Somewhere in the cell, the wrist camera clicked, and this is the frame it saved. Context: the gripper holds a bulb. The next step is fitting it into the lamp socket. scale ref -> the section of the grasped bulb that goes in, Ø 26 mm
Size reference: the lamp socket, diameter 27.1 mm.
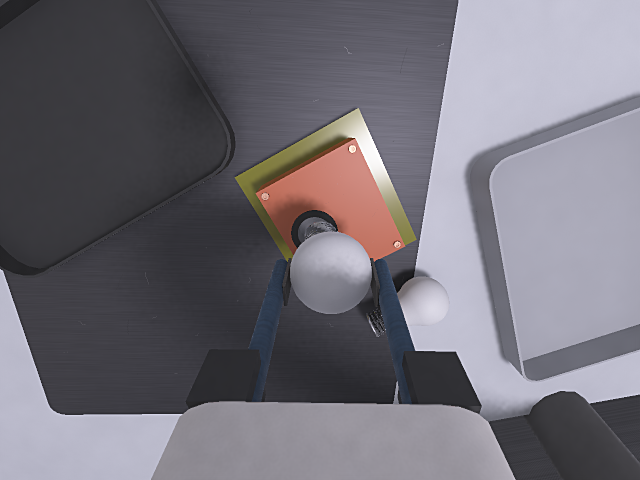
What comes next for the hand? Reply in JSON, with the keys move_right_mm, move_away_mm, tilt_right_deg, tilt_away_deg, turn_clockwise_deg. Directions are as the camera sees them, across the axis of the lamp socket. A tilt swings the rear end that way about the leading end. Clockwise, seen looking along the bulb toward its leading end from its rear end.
{"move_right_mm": -4.2, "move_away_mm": 3.1, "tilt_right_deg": -3, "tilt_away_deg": -3, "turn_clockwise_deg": 0}

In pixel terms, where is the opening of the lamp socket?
(314, 233)

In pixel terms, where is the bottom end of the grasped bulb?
(320, 236)

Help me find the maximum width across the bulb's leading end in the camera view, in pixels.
32

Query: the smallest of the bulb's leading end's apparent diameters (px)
29

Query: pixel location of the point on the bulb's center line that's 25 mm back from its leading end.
(324, 250)

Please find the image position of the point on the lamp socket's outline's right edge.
(331, 231)

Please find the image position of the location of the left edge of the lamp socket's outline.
(297, 235)

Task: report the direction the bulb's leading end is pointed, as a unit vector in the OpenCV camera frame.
[-0.10, -0.38, 0.92]

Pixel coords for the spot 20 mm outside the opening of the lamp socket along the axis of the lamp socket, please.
(315, 241)

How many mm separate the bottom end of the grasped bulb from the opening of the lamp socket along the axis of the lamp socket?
Can't tell exactly at this size: about 7 to 32 mm. A closer look would help.

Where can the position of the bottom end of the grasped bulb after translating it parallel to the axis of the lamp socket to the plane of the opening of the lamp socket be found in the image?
(319, 229)
